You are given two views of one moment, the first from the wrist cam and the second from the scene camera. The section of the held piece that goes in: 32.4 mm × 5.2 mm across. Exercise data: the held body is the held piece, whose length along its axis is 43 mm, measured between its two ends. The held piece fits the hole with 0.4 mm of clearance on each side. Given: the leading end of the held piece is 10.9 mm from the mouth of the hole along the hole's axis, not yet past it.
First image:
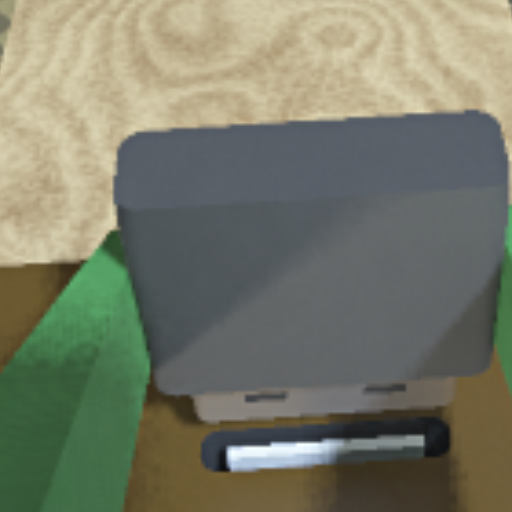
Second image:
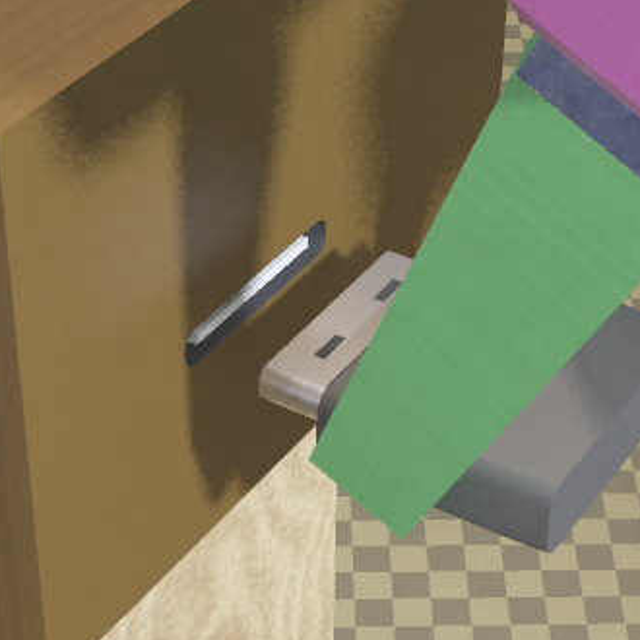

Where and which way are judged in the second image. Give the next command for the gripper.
It's lined up and straight, so guide it straight in.
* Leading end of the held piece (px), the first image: [325, 396]
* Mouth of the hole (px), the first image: [326, 443]
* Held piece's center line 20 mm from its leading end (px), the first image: [319, 298]
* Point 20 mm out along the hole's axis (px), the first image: [321, 355]
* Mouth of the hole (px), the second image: [258, 291]
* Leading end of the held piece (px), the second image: [326, 321]
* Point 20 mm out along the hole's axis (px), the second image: [387, 343]
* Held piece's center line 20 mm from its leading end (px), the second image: [460, 374]
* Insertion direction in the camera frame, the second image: [-0.86, -0.34, 0.38]
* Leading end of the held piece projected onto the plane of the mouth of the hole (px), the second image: [257, 293]
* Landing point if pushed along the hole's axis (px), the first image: [328, 442]
